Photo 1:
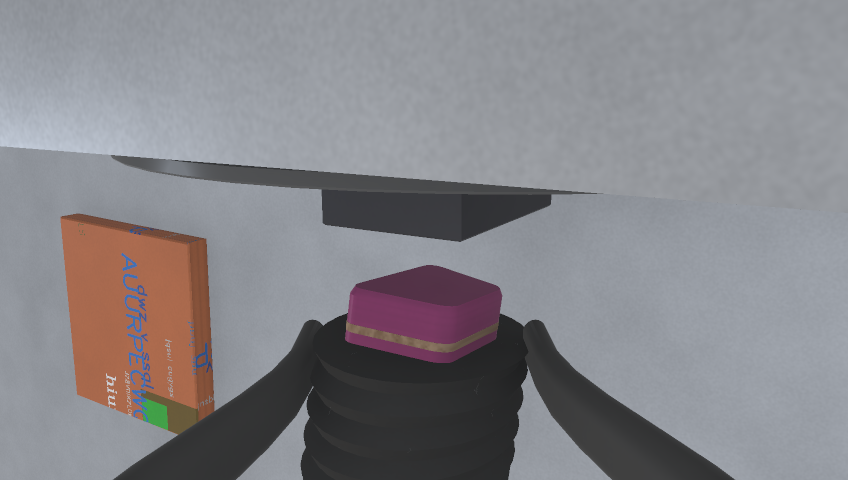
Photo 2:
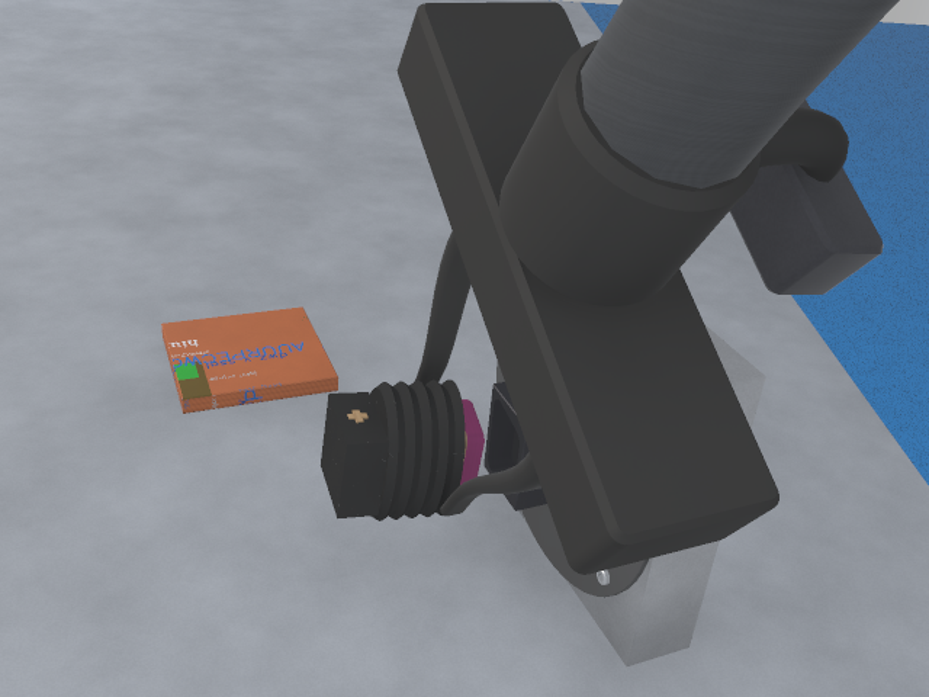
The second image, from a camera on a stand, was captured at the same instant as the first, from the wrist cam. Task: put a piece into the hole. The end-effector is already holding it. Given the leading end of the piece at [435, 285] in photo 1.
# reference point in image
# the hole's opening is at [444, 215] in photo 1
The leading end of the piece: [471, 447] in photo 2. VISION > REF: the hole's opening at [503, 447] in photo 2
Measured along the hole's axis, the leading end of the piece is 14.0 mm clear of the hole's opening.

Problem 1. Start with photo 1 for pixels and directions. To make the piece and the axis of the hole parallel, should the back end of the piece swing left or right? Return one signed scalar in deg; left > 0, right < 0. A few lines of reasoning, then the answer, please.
Tip at [435, 285]
30 mm back along its center line: [417, 420]
If it were straight, that would be at [435, 420]
The difference has a component of 17.9 px left
At about 4.69 px/mm, that's 17.9 / 4.69 = 3.8 mm
Its back end leans asin(3.8 / 30) = 7° that way, so its tip points right
Final answer: -7

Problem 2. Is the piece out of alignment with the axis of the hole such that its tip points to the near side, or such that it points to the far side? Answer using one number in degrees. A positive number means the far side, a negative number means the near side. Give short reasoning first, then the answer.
Tip at [435, 285]
30 mm back along its center line: [417, 420]
If it were straight, that would be at [435, 420]
The difference has a component of 1.7 px to the near side
At about 2.15 px/mm, that's 1.7 / 2.15 = 0.8 mm
Its back end leans asin(0.8 / 30) = 2° that way, so its tip points to the far side
Final answer: 2

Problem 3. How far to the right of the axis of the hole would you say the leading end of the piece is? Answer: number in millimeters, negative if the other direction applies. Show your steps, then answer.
Tip at [435, 285], hole at [444, 215]
Gap along the axis ≈ 14.0 mm
Pushed straight in, it lands at [435, 217]
Its miss has a component of 8.9 px left
Scale that way ≈ 4.93 px/mm
Offset = 8.9 / 4.93 = 1.8 mm
Final answer: -1.8

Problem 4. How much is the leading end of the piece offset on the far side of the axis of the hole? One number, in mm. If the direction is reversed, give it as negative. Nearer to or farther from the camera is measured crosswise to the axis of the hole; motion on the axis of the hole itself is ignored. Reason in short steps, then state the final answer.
Photo 1: tip at [435, 285], hole at [444, 215]
Photo 2: tip at [471, 447], hole at [503, 447]
Let g be the gap along the axis, d the offset away from photo 1's camera, and s the offset to the right in photo 1
s ≈ -1.8 mm
In photo 1 it looks 14.3 mm out along the axis: 0.98 g - 0.19 d = 14.3
In photo 2 it looks 12.0 mm out along the axis: 0.92 g + 0.37 d - 0.13 s = 12.0
Solving: g = 14.0 mm, d = -3.0 mm
Final answer: -3.0

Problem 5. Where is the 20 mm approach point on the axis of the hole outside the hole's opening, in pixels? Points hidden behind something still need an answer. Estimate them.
[444, 308]

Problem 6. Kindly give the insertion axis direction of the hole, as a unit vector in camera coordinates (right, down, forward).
[-0.01, -0.98, -0.22]

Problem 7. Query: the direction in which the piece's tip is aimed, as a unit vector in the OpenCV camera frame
[0.12, -0.97, -0.19]

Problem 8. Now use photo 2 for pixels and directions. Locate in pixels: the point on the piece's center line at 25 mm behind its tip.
[410, 450]

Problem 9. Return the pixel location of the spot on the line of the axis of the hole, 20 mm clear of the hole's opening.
[457, 457]

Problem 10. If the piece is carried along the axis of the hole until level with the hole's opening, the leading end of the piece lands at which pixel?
[504, 440]
